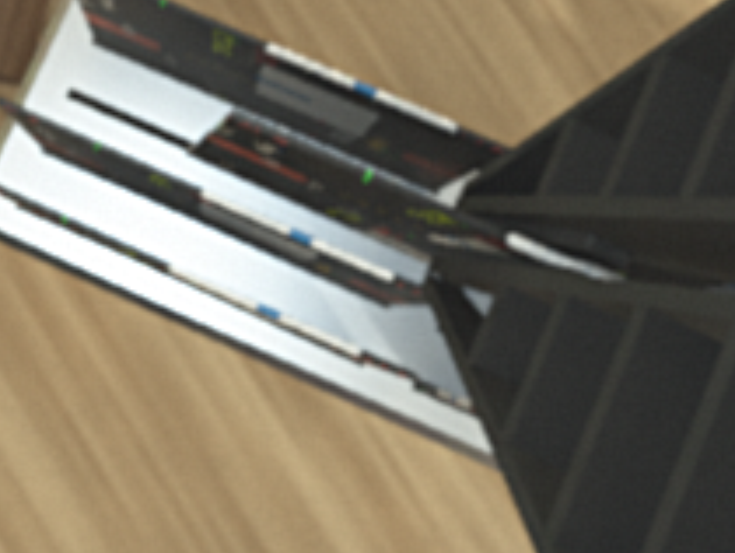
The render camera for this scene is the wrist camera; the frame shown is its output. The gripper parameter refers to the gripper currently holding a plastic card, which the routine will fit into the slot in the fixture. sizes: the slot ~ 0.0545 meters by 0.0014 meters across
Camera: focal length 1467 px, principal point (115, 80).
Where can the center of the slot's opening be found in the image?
(239, 168)
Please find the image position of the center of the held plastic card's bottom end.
(361, 231)
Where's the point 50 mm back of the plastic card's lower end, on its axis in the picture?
(436, 238)
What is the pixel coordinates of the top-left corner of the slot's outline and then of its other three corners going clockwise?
(76, 91), (410, 239), (406, 248), (72, 99)
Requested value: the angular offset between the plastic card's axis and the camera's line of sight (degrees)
9.2°
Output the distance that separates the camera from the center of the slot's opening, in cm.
21.4 cm
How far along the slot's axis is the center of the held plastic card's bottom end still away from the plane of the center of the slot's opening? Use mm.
Unclear when looking along the axis: probably 0 to 9 mm. A side view would settle it.
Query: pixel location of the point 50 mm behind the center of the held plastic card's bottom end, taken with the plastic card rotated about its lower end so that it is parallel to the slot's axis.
(411, 208)
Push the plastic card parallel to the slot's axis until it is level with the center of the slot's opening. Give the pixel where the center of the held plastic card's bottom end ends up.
(358, 232)
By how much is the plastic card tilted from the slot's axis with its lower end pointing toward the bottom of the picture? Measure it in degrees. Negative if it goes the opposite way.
-3.7
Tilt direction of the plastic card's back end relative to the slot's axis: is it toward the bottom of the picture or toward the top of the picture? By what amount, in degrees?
down, 3.7°
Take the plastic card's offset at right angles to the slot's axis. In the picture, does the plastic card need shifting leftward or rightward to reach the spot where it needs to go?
It needs shifting leftward.
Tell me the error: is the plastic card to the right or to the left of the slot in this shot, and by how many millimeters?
To the right, 17 millimeters
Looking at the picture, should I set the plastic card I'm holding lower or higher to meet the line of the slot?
higher
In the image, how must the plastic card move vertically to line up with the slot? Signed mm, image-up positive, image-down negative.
+9 mm
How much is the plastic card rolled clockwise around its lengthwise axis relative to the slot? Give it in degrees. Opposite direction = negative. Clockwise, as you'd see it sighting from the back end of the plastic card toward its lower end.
0.0
